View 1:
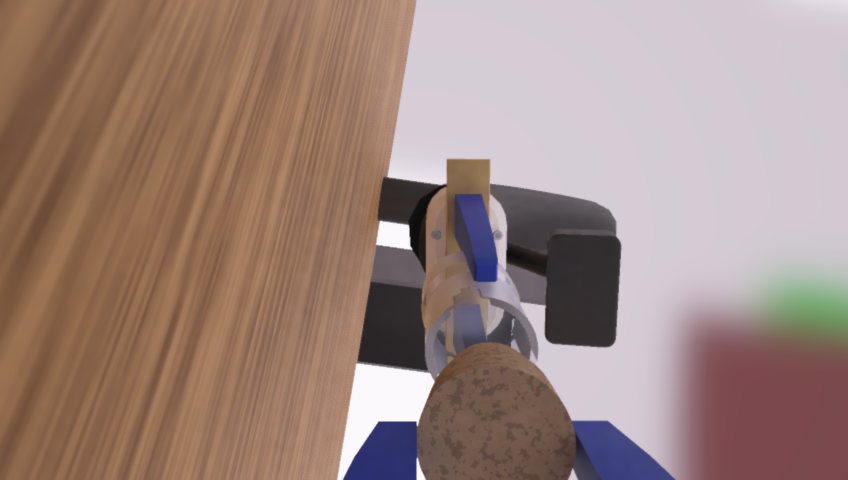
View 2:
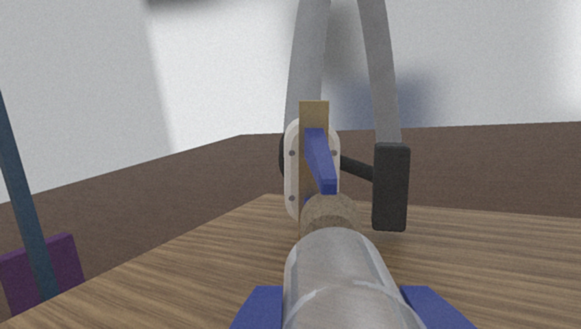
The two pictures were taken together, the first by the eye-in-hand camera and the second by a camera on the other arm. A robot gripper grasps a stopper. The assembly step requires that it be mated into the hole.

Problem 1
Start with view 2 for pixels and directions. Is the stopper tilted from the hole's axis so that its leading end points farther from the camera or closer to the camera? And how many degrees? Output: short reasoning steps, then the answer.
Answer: Leading end at [330, 241]
30 mm back along its center line: [330, 223]
If it were straight, that would be at [324, 218]
The difference has a component of 5.6 px farther from the camera
At about 1.93 px/mm, that's 5.6 / 1.93 = 2.9 mm
Its rear end leans asin(2.9 / 30) = 6° that way, so its leading end points closer to the camera
Answer: 6° closer
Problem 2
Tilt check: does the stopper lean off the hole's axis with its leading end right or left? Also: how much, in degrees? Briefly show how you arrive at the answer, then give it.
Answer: Leading end at [330, 241]
30 mm back along its center line: [330, 223]
If it were straight, that would be at [324, 218]
The difference has a component of 4.7 px right
At about 2.03 px/mm, that's 4.7 / 2.03 = 2.3 mm
Its rear end leans asin(2.3 / 30) = 4° that way, so its leading end points left
Answer: 4° left
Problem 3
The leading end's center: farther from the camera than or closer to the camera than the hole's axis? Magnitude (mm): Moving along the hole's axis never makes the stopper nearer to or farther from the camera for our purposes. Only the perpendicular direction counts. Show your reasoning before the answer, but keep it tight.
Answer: View 2: leading end at [330, 241], hole at [333, 274]
View 1: leading end at [489, 388], hole at [481, 352]
Let g be the gap along the axis, d the offset away from view 2's camera, and s the offset to the right in view 2
s ≈ 1.7 mm
In view 2 it looks 13.1 mm out along the axis: 0.46 g - 0.89 d + 0.01 s = 13.1
In view 1 it looks -0.2 mm across the axis (right is positive): -0.88 d + 0.47 s = -0.2
Solving: g = 30.6 mm, d = 1.1 mm
Answer: 1.1 mm farther
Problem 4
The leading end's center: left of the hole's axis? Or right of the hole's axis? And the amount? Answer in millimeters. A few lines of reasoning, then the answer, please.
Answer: Leading end at [330, 241], hole at [333, 274]
Gap along the axis ≈ 30.8 mm
Pushed straight in, it lands at [339, 275]
Its miss has a component of 4.8 px right
Scale that way ≈ 2.9 px/mm
Offset = 4.8 / 2.9 = 1.7 mm
Answer: 1.7 mm right
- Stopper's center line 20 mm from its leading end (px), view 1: [492, 417]
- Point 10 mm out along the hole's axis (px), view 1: [484, 364]
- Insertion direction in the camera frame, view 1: [0.01, -0.16, 0.99]
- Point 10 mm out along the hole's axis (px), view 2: [330, 261]
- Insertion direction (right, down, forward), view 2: [0.00, 0.19, -0.98]
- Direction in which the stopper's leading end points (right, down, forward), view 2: [-0.10, 0.12, -0.99]
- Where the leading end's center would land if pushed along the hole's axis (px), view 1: [479, 346]
